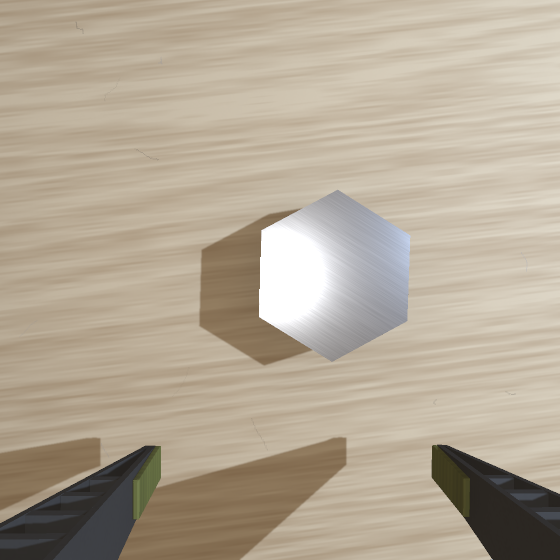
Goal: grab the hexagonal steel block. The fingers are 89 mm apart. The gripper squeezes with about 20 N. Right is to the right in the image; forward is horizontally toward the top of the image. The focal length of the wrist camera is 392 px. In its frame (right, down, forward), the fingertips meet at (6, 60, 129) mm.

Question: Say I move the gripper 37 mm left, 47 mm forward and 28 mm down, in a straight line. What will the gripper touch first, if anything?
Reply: The hexagonal steel block

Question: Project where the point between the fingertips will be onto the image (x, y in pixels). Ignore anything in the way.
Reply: (198, 312)

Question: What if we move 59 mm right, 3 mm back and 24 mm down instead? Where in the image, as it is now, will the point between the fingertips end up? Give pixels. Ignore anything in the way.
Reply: (441, 438)

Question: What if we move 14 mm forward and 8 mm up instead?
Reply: (299, 429)

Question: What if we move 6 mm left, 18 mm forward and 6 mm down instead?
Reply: (278, 400)

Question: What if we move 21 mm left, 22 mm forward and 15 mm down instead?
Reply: (236, 382)
